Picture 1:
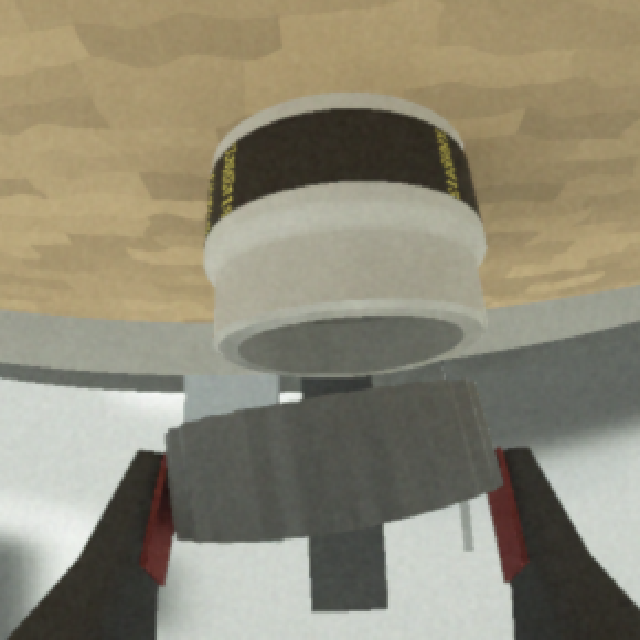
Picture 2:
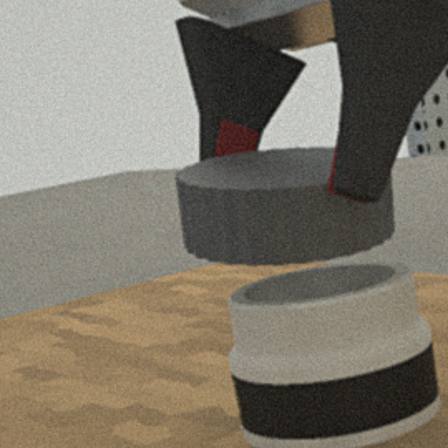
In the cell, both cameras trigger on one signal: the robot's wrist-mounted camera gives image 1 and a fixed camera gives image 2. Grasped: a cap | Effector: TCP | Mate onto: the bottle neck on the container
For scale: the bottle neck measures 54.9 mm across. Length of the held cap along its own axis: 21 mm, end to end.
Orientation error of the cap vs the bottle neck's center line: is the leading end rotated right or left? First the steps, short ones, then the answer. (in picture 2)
Leading end at [290, 236]
20 mm back along its center line: [284, 168]
If it were straight, that would be at [278, 168]
The difference has a component of 5.2 px right
At about 3.5 px/mm, that's 5.2 / 3.5 = 1.5 mm
Its back end leans asin(1.5 / 20) = 4° that way, so its leading end points left
=> Left
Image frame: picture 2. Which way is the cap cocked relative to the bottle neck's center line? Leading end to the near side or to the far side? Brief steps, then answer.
If it were straight, the cap would be seen about 82° from end-on
It's seen about 76° from end-on
Its back end leans 82 - 76 = 6° to the near side, so its leading end points to the far side
=> Far side
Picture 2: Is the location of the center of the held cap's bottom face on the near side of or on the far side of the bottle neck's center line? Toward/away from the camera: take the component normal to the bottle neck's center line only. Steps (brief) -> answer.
Picture 2: leading end at [290, 236], bottle neck at [320, 282]
Picture 1: leading end at [322, 422], bottle neck at [351, 350]
Let g be the gap along the axis, d the offset away from picture 2's camera, and s the offset to the right in picture 2
s ≈ -6.4 mm
In picture 2 it looks 14.5 mm out along the axis: 0.98 g + 0.19 d = 14.5
In picture 1 it looks -6.7 mm across the axis (right is positive): -0.8 d + 0.6 s = -6.7
Solving: g = 14.1 mm, d = 3.6 mm
=> Far side
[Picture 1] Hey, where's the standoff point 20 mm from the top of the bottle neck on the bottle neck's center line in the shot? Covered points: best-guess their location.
[358, 447]
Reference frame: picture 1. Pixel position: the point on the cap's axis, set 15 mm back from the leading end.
[336, 493]
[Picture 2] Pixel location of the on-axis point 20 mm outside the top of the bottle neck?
[309, 214]
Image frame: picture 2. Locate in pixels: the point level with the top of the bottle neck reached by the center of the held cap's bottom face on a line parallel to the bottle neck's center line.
[298, 283]
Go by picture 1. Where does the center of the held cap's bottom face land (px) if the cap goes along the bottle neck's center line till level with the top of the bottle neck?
[319, 356]
